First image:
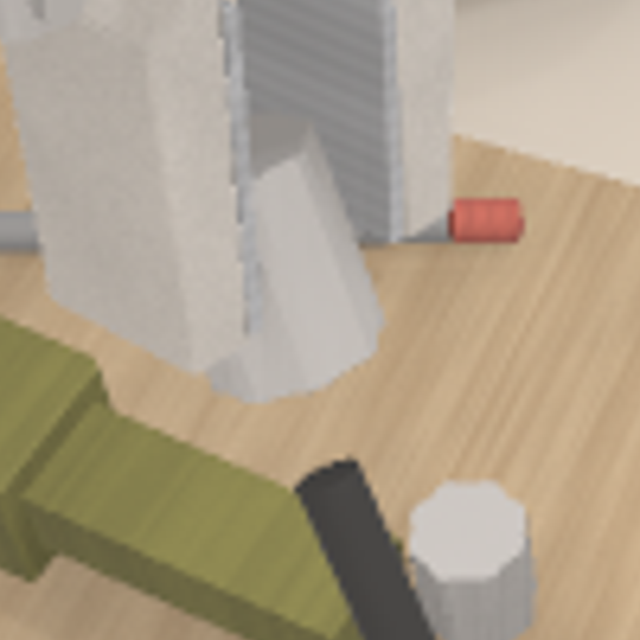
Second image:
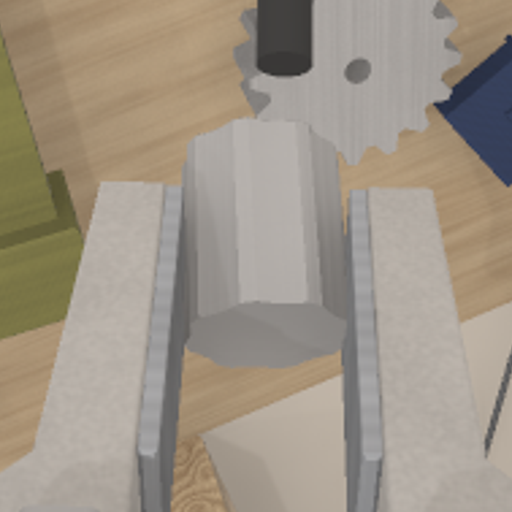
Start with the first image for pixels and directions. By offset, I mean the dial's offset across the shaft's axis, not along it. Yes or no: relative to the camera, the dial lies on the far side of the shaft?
Yes
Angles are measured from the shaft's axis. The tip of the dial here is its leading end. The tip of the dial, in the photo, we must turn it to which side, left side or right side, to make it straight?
right
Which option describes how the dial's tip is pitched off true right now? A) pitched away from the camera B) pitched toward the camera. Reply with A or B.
A
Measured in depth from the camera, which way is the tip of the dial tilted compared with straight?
Away from the camera
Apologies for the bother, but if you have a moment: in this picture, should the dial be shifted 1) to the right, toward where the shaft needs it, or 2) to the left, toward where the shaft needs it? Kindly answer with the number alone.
2
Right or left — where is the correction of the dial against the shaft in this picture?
Left
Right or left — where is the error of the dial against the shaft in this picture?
Right
